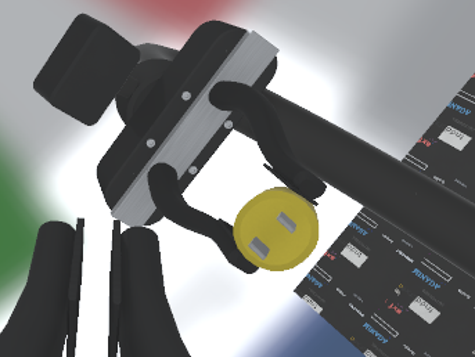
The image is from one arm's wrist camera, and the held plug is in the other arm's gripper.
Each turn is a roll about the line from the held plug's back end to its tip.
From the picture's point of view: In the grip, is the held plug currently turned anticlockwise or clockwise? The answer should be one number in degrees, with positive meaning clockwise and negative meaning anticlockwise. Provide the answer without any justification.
+6
